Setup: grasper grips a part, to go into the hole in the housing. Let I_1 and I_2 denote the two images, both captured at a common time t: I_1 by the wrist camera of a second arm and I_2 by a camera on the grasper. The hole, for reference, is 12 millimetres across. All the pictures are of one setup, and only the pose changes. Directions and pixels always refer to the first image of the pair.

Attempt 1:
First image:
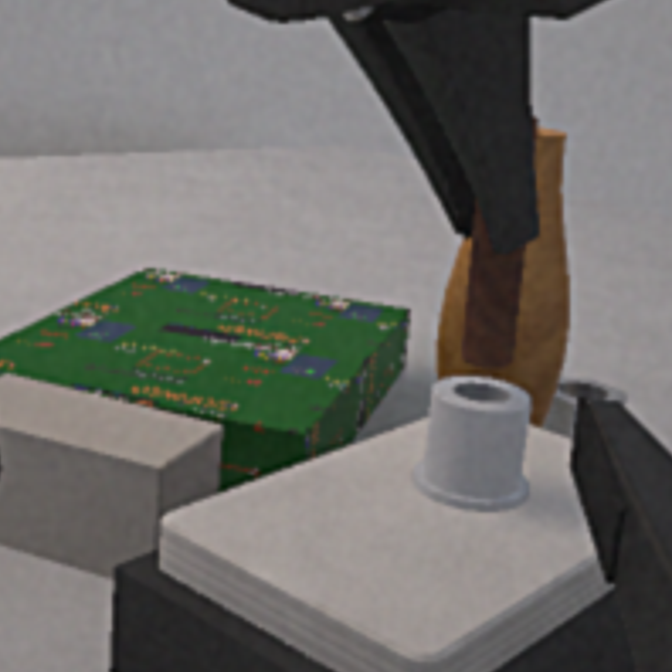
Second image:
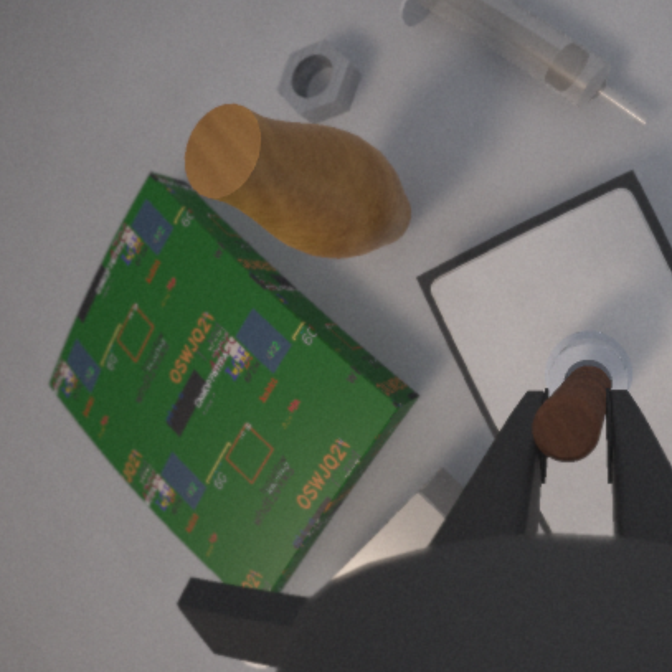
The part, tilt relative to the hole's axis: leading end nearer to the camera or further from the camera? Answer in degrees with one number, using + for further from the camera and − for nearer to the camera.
-3
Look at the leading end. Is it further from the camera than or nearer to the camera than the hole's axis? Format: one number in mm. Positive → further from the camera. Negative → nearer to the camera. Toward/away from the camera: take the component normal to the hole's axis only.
-0.2

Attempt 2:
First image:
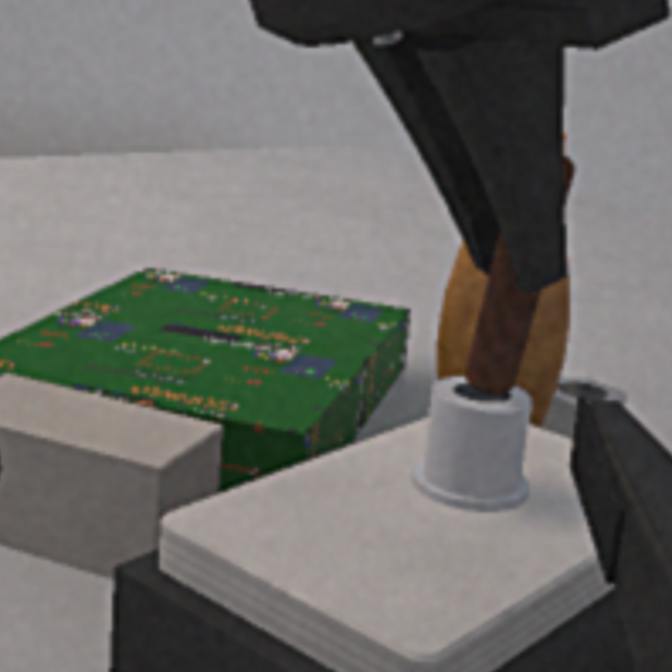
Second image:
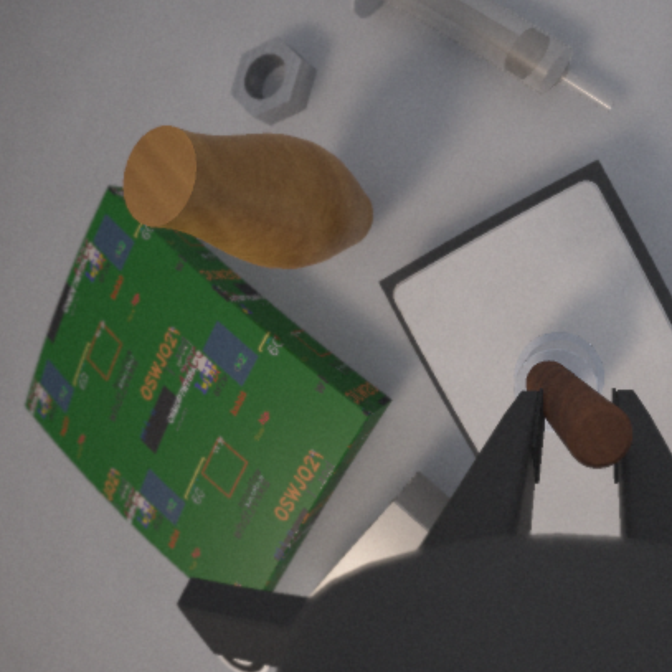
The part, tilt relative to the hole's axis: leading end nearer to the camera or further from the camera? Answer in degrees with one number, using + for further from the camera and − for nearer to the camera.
11
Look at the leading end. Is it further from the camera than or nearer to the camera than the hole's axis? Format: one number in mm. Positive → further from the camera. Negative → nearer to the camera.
2.9

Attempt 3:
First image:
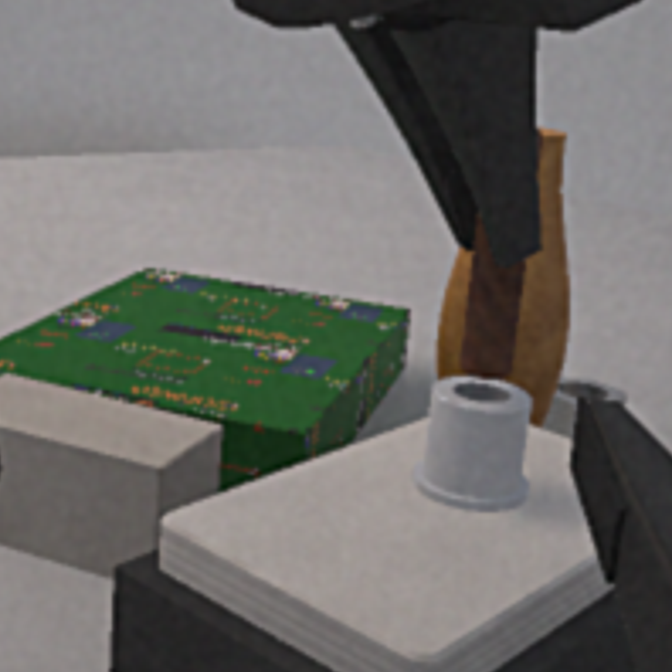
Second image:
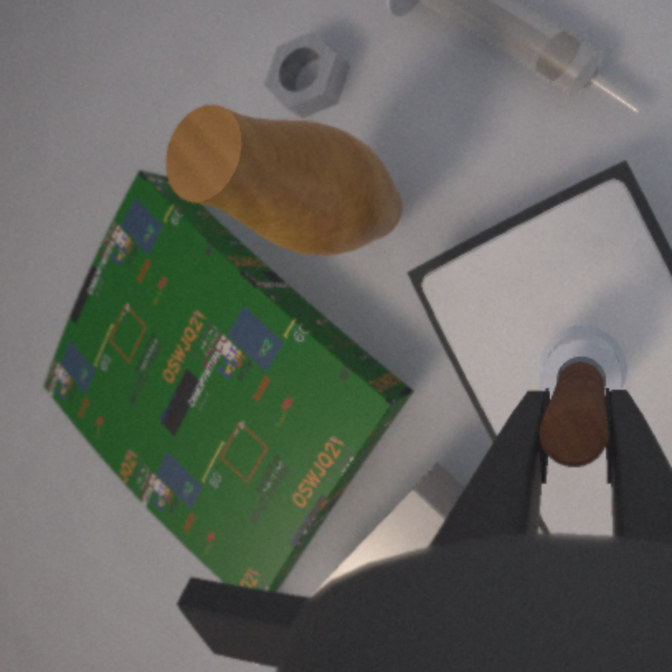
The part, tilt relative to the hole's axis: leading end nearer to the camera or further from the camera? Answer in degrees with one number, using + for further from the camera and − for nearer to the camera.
0
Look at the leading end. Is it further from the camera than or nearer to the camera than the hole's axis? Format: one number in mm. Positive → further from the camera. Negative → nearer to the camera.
0.0

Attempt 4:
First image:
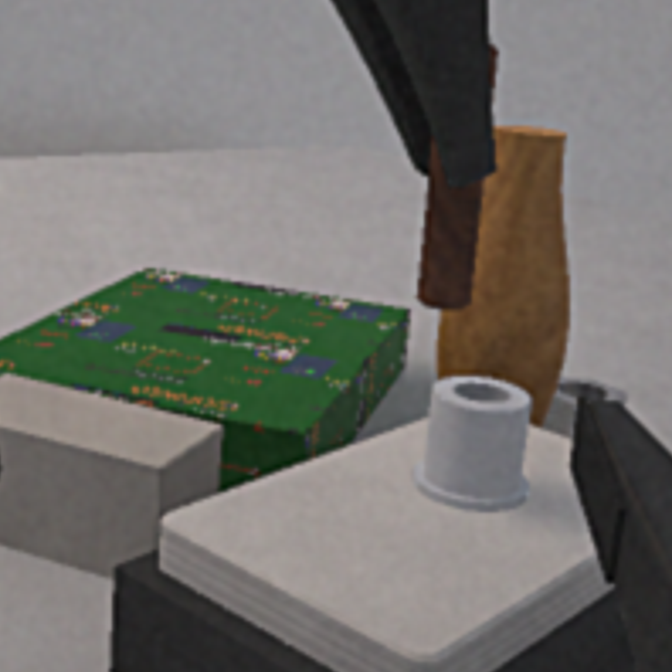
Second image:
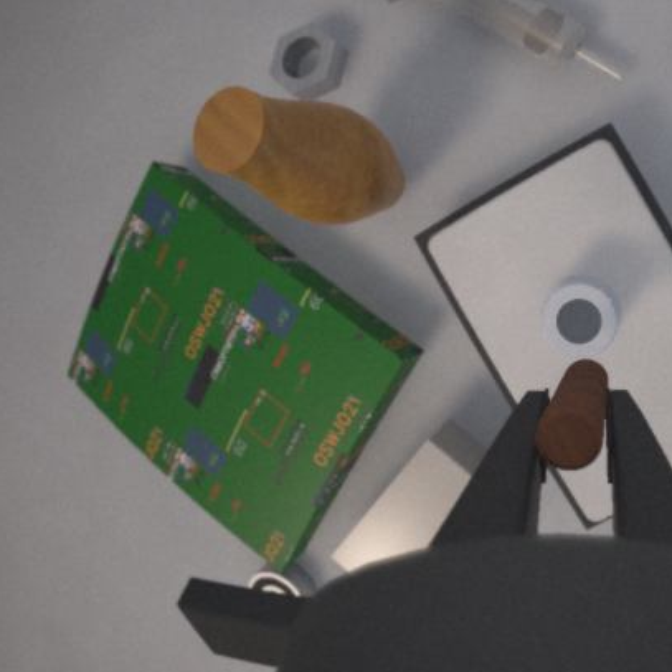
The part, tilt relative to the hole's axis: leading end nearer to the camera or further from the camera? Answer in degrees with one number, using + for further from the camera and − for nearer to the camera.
-2
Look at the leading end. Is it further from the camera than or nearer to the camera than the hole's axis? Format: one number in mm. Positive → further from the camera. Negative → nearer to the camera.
-7.6
